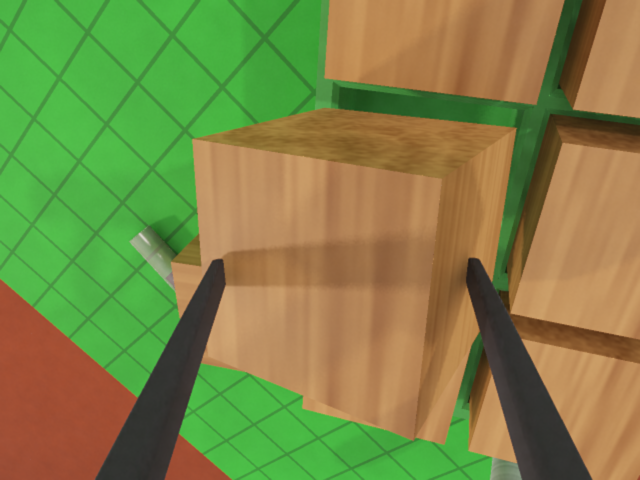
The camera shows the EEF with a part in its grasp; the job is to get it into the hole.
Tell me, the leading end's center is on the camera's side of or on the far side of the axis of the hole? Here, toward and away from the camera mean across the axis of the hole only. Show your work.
Leading end at (403, 212), hole at (414, 184)
Gap along the axis ≈ 25.1 mm
Pushed straight in, it lands at (413, 180)
Its miss has a component of 3.3 px towards the camera
Scale that way ≈ 2.75 px/mm
Offset = 3.3 / 2.75 = 1.2 mm
Final answer: camera's side

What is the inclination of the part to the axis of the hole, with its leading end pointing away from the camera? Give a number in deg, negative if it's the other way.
4

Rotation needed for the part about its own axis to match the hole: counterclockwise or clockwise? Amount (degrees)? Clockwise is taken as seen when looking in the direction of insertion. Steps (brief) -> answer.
Across its leading end, its midline runs from (397, 295) to (411, 116)
Matched to the hole, that would run from (389, 293) to (421, 118)
So it's rolled about 5° counterclockwise
Final answer: 5° clockwise

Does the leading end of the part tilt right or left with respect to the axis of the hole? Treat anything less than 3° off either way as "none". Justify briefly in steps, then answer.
Leading end at (403, 212)
50 mm back along its center line: (317, 273)
If it were straight, that would be at (376, 309)
The difference has a component of 65.8 px left
At about 4.51 px/mm, that's 65.8 / 4.51 = 14.6 mm
Its tail end leans asin(14.6 / 50) = 17° that way, so its leading end points right
Final answer: right

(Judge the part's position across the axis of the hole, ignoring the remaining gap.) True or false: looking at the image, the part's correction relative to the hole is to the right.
True

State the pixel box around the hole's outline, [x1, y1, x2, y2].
[326, 88, 524, 271]

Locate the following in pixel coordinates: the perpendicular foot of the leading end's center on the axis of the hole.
(405, 216)
